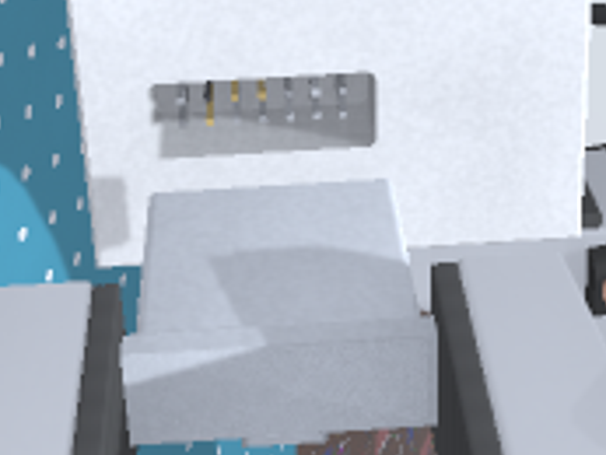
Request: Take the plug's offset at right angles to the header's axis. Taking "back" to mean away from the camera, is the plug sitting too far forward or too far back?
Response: too far back
